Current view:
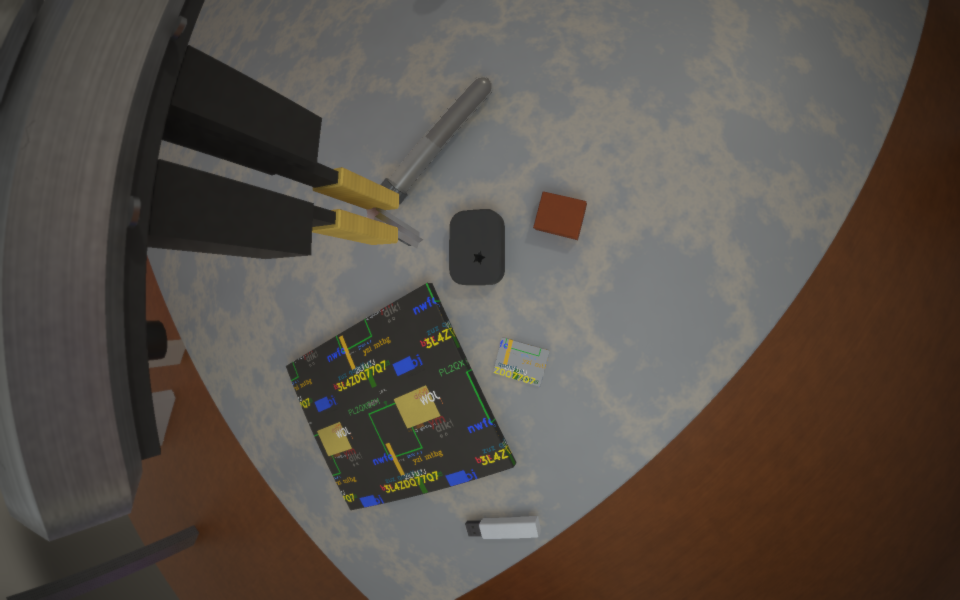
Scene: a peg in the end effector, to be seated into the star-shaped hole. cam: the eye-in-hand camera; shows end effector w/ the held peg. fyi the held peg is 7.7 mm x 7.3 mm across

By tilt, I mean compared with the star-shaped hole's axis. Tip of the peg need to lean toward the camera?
No
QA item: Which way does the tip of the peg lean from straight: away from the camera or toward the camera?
The tip leans 9.4° toward the camera.
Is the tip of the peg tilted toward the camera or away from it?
toward
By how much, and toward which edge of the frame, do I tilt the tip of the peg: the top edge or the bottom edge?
10.0° toward the top edge
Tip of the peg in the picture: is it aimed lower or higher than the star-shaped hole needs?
lower
